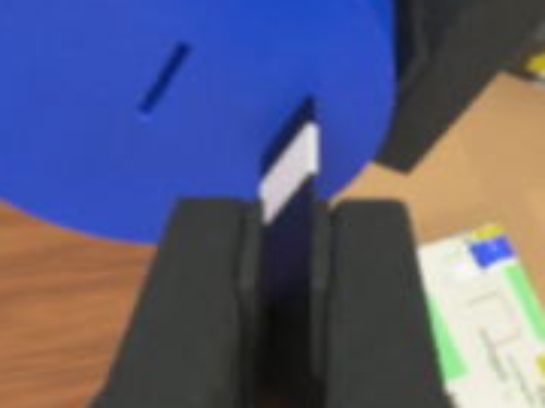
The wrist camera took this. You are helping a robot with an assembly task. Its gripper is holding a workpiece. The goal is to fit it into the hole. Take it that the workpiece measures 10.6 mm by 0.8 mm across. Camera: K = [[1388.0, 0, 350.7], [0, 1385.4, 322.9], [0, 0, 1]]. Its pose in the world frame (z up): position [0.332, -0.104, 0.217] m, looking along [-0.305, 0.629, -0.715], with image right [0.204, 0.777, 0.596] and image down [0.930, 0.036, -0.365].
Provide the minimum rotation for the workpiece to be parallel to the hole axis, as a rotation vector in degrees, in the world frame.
[0, 0, -2]

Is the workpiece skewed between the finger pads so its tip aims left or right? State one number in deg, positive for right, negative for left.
-2

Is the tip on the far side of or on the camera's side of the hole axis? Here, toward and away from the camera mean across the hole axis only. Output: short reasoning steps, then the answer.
Tip at [286, 127], hole at [164, 82]
Gap along the axis ≈ 0.2 mm
Pushed straight in, it lands at [287, 125]
Its miss has a component of 32.3 px away from the camera
Scale that way ≈ 6.96 px/mm
Offset = 32.3 / 6.96 = 4.6 mm
Final answer: Far side

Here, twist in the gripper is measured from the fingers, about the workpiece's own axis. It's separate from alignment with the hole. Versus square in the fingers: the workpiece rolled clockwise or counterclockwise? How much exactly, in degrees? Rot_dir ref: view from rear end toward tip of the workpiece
Clockwise, 29°

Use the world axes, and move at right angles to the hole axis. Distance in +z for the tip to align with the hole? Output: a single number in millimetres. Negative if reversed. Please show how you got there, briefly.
Move right ≈ -12.6 mm, along [0.24, 0.84, 0.49]
Move away from the camera ≈ -4.6 mm, along [0.26, 0.43, -0.86]
z: -12.6 × 0.49 + -4.6 × -0.86 = -2.2 mm
Final answer: -2.2

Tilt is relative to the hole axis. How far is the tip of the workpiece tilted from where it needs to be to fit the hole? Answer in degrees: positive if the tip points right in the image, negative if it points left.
-2°

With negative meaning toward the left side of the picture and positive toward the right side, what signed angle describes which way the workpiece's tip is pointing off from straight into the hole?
-2°

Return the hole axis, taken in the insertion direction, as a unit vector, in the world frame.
[-0.94, 0.34, -0.11]

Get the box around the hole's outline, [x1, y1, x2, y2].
[137, 44, 192, 118]

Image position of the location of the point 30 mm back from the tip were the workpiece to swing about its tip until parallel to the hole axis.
[277, 371]
